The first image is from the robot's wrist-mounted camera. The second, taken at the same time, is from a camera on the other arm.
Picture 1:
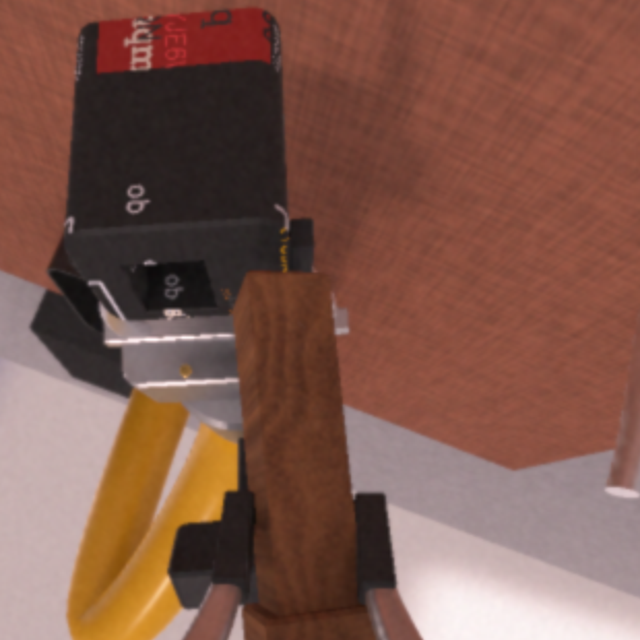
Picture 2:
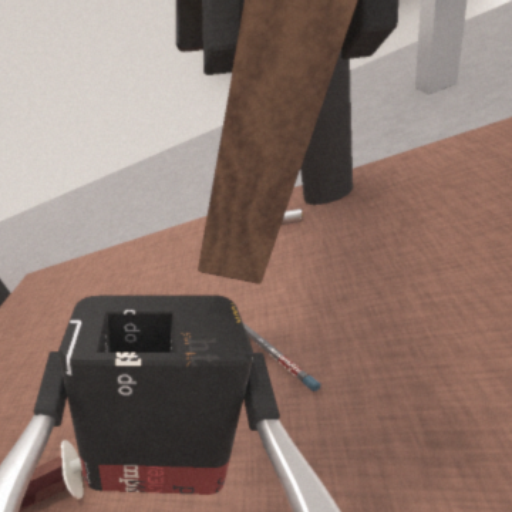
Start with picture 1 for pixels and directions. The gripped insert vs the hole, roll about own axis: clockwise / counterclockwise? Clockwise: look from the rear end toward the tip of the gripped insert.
Clockwise
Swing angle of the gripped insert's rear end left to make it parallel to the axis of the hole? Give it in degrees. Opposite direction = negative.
4
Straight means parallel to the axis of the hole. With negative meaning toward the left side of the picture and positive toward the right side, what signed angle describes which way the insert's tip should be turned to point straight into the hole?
+4°
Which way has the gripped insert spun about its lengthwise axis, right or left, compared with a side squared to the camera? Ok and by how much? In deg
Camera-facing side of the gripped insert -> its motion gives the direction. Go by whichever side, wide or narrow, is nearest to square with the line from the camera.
Right, 17 degrees
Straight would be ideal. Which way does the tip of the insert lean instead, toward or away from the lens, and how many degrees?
Toward the lens, 8°
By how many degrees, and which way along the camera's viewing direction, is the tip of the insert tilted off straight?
8° toward the camera
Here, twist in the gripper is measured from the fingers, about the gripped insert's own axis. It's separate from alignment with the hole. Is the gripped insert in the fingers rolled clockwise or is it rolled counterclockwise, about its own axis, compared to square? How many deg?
Clockwise, 17 degrees
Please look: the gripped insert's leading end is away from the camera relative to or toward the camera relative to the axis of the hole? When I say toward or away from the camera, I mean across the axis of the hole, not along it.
Toward
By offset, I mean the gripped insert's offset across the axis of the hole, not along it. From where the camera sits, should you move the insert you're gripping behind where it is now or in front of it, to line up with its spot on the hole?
Behind
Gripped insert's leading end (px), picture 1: [277, 289]
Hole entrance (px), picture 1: [173, 289]
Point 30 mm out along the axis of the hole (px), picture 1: [171, 398]
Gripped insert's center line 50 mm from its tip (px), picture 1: [299, 516]
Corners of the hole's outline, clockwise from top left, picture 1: [122, 267], [204, 261], [217, 308], [146, 312]
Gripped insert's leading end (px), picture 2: [232, 264]
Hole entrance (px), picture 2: [137, 330]
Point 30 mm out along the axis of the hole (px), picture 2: [134, 222]
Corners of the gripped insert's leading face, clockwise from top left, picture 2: [211, 247], [261, 256], [256, 283], [201, 272]
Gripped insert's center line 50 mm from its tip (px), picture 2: [291, 32]
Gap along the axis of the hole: 12.6 mm
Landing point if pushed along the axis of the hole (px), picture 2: [226, 302]
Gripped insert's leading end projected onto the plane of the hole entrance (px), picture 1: [275, 239]
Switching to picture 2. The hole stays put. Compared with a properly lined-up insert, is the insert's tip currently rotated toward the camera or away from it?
The tip is rotated 8° away from the camera.
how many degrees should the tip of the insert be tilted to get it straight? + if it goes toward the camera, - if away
+8°
